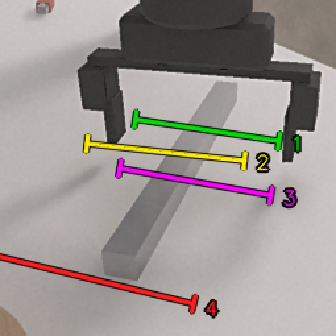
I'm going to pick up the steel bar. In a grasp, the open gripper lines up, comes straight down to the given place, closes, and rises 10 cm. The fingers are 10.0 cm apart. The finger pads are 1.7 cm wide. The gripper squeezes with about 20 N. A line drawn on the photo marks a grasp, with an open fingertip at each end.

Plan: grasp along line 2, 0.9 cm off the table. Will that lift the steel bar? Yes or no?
Yes
